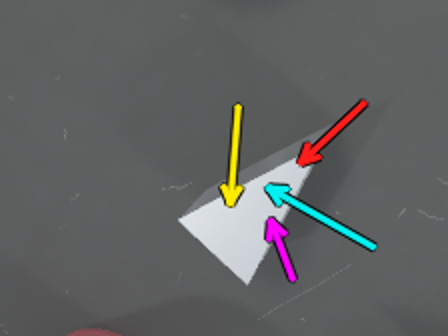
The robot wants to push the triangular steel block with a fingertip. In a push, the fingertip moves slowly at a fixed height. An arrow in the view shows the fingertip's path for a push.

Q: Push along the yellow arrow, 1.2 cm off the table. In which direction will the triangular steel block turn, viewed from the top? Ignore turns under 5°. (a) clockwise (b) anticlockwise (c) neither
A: b
